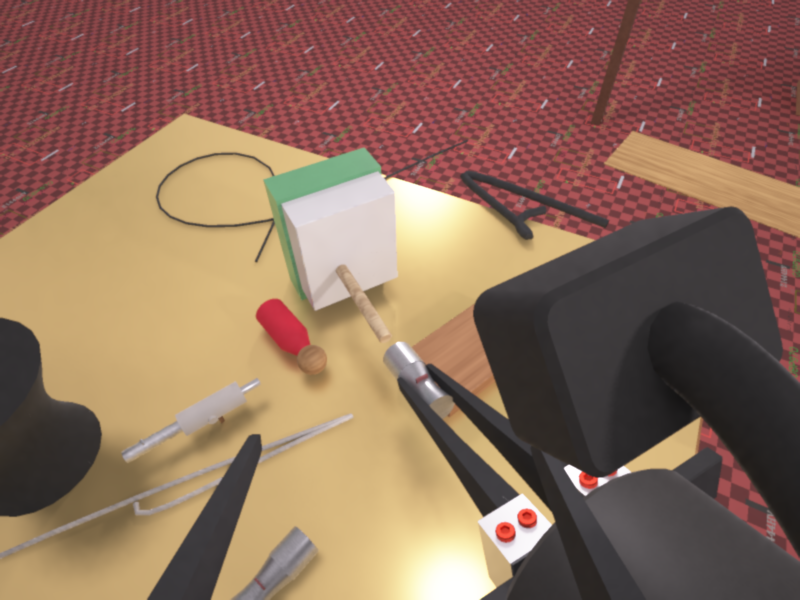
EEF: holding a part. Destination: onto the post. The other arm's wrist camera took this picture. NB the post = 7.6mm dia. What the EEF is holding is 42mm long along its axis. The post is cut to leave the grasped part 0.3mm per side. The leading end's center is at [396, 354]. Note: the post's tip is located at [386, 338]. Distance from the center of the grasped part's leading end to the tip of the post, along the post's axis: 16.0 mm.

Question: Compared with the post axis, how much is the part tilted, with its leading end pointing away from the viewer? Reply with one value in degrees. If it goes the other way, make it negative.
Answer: +13
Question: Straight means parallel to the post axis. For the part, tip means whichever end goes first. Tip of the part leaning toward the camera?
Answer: No
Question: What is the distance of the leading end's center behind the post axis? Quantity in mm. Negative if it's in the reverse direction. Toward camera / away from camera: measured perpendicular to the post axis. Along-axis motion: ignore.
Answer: -7.1
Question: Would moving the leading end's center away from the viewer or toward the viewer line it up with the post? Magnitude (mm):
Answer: away, 7.1 mm
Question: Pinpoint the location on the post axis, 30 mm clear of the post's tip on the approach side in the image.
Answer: [413, 381]
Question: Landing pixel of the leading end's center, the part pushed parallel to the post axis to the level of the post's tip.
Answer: [382, 332]
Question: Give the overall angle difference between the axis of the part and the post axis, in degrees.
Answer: 13°
